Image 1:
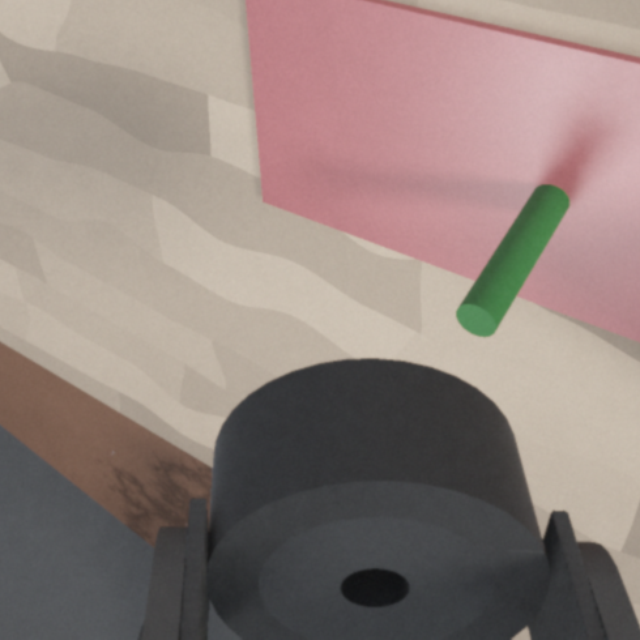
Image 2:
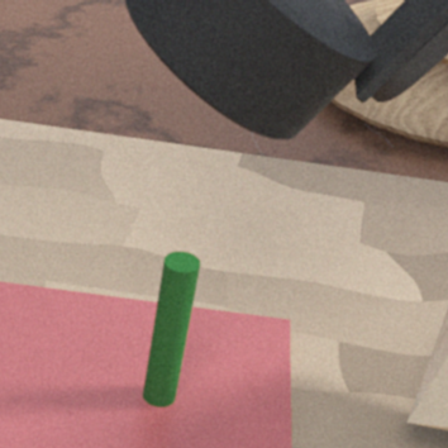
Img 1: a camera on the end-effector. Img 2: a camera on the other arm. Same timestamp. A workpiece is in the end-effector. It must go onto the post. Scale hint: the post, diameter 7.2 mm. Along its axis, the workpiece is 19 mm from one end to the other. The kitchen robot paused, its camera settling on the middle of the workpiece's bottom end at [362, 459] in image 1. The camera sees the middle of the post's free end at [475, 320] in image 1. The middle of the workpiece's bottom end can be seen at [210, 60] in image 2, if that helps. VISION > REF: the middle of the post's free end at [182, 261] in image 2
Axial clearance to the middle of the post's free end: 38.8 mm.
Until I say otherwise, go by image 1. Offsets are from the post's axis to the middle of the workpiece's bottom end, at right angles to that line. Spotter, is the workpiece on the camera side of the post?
Yes

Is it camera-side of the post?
Yes.

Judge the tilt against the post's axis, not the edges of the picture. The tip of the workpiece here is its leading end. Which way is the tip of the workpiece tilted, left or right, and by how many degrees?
Left, 29.6 degrees

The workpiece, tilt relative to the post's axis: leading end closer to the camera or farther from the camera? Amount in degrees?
Farther, 14.8 deg
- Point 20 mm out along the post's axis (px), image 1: [424, 404]
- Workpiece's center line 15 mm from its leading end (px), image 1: [371, 557]
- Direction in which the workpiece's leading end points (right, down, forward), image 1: [0.06, -0.57, 0.82]
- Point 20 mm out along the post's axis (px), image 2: [197, 174]
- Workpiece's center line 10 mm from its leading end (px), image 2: [249, 17]
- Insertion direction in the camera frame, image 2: [-0.01, 0.75, 0.66]
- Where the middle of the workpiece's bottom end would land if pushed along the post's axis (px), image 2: [180, 237]
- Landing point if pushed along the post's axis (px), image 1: [474, 284]
